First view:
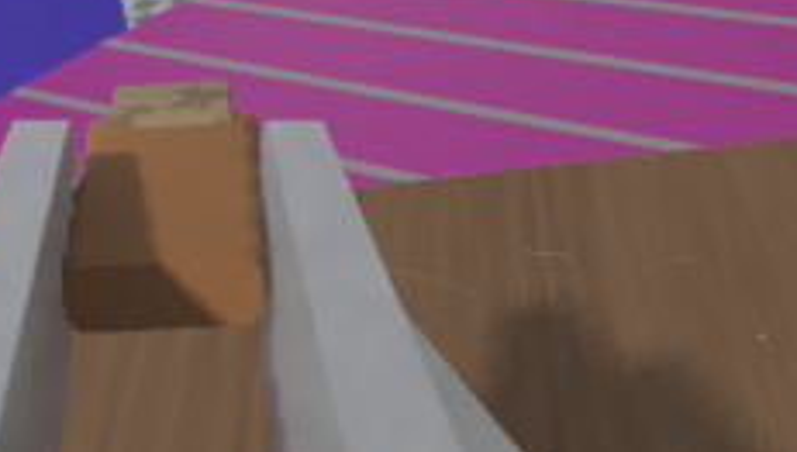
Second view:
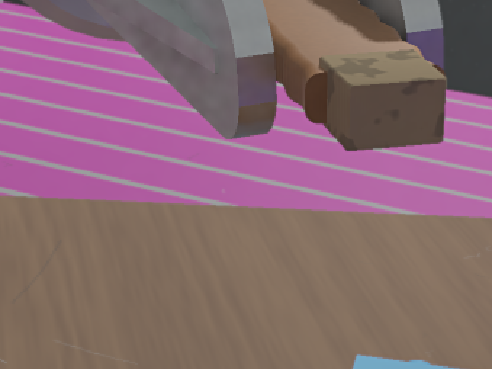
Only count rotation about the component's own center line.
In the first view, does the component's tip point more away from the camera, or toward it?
Away
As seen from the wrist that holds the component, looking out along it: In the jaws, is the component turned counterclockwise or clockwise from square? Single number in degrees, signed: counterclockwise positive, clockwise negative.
4
